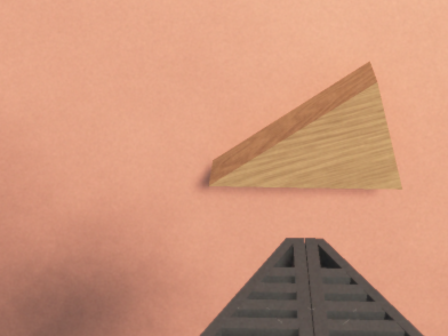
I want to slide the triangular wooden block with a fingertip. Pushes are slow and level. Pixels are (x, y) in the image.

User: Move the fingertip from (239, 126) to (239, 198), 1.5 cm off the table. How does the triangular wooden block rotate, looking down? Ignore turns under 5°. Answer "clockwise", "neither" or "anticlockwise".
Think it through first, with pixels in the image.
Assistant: In the image, it goes mostly down.
The center of mass is at (326, 142).
The push's line passes left of the center of mass.
Pushing down, left of the center of mass, turns it counterclockwise.
Answer: anticlockwise
